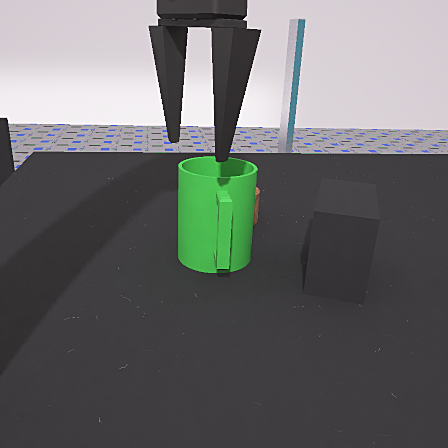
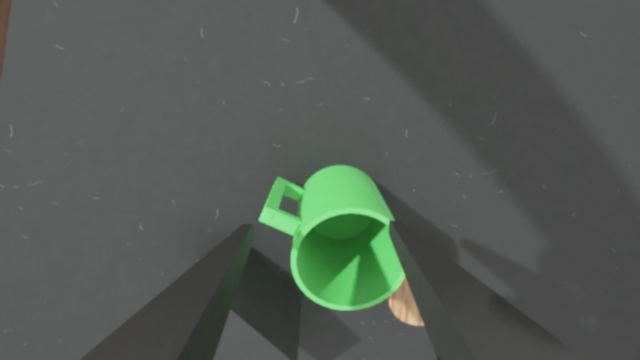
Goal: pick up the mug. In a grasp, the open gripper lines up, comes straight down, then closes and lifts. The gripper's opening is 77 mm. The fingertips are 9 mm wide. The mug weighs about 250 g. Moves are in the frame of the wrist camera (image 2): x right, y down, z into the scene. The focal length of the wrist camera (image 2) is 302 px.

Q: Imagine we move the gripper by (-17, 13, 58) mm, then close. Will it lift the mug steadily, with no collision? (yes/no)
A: yes

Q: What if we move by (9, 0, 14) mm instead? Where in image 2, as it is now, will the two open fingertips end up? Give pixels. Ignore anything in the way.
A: (273, 226) and (397, 222)

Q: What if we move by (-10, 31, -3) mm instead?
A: (234, 285) and (371, 281)

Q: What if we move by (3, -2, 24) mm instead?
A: (266, 220) and (384, 217)

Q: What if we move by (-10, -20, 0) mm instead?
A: (235, 194) and (370, 191)

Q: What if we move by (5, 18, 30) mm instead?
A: (270, 249) and (385, 246)

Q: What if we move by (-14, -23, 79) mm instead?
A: (258, 186) and (350, 184)

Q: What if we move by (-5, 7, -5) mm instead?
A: (243, 243) and (381, 240)

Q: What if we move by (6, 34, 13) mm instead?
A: (268, 280) and (393, 277)
